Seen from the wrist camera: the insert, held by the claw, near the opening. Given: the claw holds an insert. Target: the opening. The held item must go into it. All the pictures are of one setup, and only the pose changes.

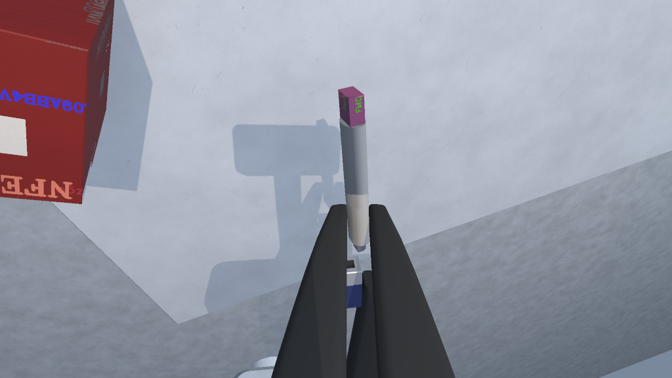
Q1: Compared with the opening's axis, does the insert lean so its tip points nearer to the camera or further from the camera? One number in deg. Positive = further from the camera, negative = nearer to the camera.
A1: 0
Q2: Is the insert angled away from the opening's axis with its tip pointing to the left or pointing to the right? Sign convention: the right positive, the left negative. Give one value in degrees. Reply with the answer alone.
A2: 3
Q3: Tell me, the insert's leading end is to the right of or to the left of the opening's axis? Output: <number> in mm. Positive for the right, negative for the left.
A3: 4.8

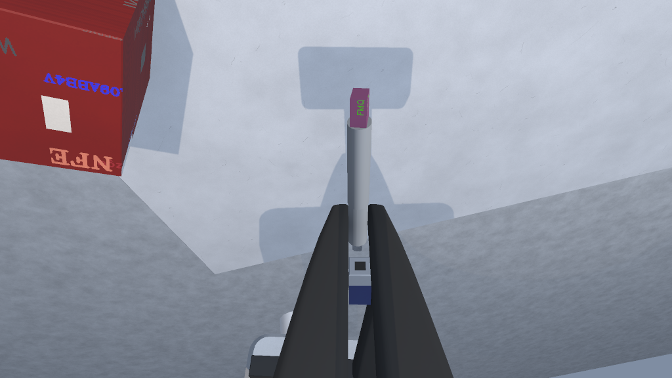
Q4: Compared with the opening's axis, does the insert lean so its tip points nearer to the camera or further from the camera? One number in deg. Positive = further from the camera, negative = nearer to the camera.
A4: -5
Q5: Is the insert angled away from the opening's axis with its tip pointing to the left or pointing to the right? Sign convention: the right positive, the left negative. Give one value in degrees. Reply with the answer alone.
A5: 0
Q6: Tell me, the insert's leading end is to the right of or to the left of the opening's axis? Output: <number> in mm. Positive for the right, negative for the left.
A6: -1.2

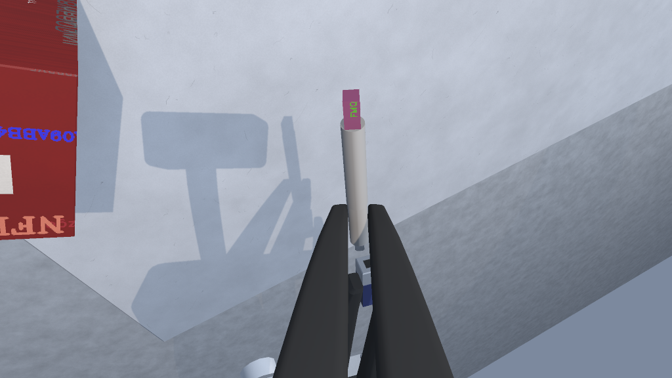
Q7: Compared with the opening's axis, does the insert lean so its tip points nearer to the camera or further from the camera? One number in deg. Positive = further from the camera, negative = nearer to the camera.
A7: 1
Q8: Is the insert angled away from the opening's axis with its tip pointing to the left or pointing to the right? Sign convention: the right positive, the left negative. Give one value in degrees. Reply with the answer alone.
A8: 2
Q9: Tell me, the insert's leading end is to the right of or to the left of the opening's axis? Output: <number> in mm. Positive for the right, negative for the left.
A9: -4.3

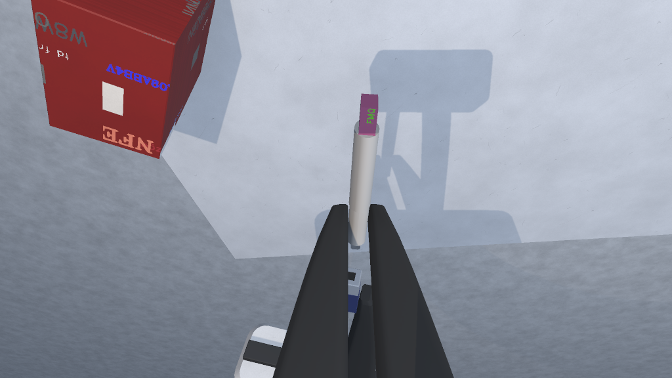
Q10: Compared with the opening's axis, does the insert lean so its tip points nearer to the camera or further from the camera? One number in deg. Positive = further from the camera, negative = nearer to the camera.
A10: 0
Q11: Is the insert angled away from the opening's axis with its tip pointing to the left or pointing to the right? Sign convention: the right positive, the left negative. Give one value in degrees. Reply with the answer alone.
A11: 0
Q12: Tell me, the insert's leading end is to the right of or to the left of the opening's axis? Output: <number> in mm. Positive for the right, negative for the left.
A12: 1.2

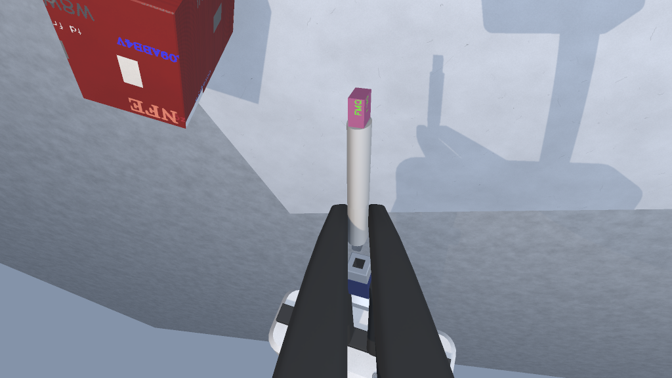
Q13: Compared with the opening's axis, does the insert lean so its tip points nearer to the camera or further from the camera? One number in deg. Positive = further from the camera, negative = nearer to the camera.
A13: -12
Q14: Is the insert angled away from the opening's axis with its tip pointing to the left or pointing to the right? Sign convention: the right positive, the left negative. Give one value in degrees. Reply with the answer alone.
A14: -5
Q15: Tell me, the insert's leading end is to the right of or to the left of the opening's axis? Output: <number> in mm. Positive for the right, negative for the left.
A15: 0.1

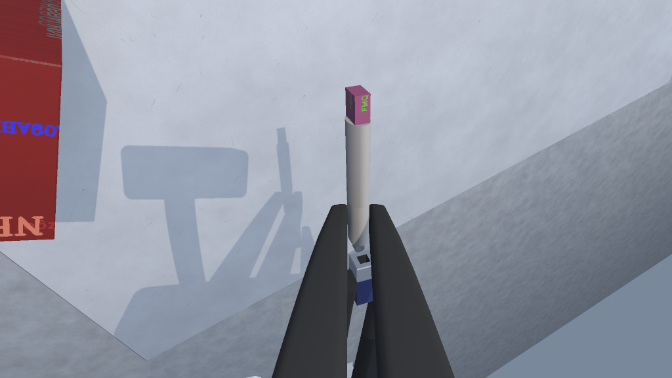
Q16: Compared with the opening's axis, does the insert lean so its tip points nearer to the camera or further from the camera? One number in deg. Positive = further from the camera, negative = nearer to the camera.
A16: 0
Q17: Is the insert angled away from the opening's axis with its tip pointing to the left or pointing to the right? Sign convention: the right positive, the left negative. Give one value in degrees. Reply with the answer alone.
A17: 0
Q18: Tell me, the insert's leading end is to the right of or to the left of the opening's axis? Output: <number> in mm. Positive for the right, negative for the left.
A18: -2.2

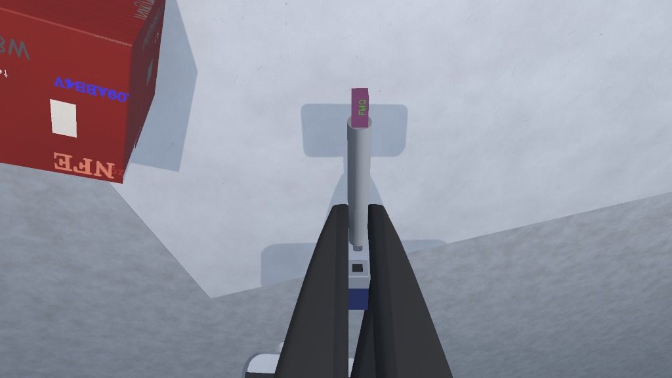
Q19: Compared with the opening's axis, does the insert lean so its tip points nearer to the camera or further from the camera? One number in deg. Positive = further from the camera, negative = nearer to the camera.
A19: 0
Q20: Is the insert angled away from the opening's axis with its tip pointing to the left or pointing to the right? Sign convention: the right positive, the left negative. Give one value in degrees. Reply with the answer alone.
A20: 0
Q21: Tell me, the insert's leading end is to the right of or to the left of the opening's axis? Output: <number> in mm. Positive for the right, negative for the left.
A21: 0.0

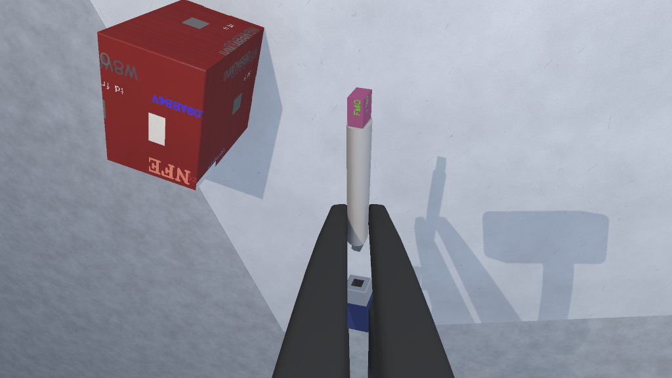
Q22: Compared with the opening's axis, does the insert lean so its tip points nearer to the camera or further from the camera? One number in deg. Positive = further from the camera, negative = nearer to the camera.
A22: 11
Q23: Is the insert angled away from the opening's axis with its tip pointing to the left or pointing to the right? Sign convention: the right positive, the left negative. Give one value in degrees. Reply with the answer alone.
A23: -3
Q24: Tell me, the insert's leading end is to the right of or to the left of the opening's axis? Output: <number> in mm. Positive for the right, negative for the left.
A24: 1.0
